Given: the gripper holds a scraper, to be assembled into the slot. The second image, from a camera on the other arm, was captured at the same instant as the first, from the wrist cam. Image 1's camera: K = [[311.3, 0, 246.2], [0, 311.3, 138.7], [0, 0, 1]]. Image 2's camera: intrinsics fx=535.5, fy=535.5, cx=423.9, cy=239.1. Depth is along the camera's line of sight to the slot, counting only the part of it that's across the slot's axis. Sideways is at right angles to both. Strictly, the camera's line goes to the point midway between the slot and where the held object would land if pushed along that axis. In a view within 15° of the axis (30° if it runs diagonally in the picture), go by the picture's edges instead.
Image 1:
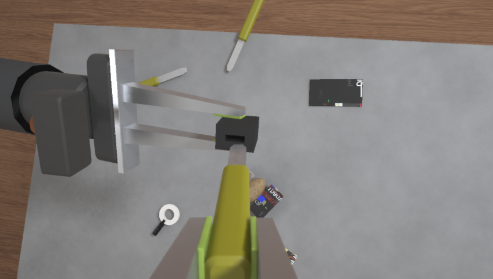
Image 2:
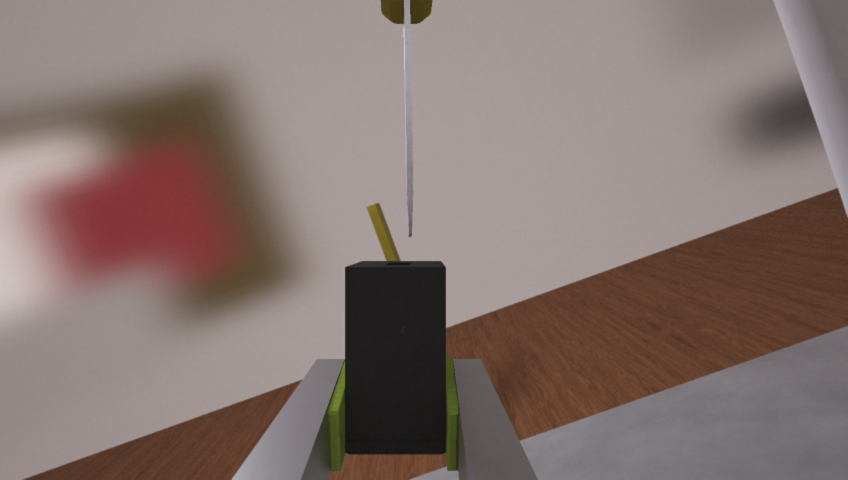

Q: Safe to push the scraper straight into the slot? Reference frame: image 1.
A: Not yet. Tilt the scraper's tail end 6 degrees to the left and 4 degrees further from the camera, pivoting on its leading end. Turn it 3 degrees clockwise, as seen from its tail end. Move the scraper 4.3 mm to the left. Then push it straight in.
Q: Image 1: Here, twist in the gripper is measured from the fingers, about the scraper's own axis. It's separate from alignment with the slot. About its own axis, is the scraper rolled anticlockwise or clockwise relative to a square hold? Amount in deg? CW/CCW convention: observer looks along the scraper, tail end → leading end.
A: 0 degrees
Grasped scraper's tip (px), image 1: x=238, y=144
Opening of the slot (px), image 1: x=234, y=138
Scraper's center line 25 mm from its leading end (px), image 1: x=237, y=156
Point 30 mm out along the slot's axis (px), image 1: x=227, y=152
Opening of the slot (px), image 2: x=398, y=263
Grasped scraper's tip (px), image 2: x=410, y=235
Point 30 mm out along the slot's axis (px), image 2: x=398, y=122
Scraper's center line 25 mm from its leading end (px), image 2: x=408, y=124
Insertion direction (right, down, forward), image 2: [0.00, 1.00, 0.00]
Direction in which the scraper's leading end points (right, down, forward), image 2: [0.02, 0.99, -0.12]
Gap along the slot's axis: 6.1 mm
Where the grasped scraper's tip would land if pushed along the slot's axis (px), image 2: x=410, y=262
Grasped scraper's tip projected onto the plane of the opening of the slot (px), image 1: x=239, y=142
